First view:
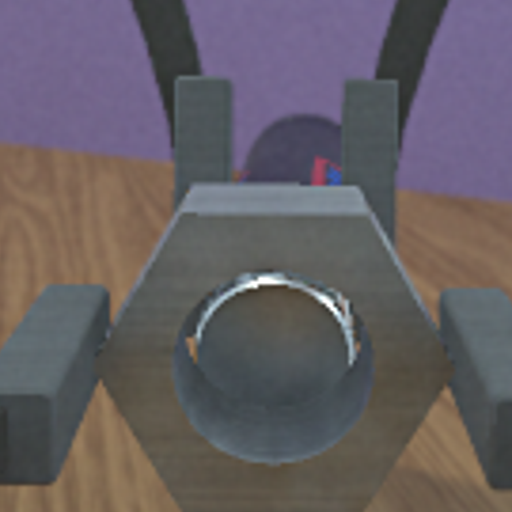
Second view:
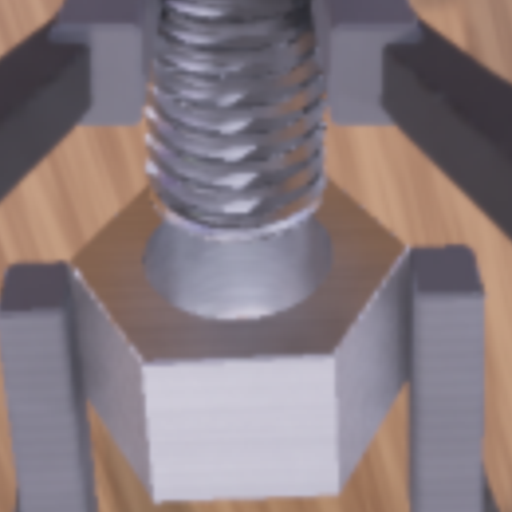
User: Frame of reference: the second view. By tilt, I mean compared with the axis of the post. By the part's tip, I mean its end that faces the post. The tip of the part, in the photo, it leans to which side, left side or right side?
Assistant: left
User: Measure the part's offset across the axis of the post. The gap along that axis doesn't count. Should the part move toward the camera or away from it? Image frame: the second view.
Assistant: away
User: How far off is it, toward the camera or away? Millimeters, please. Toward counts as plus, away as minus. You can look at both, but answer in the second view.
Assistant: +5.6 mm
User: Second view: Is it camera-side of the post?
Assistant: Yes.
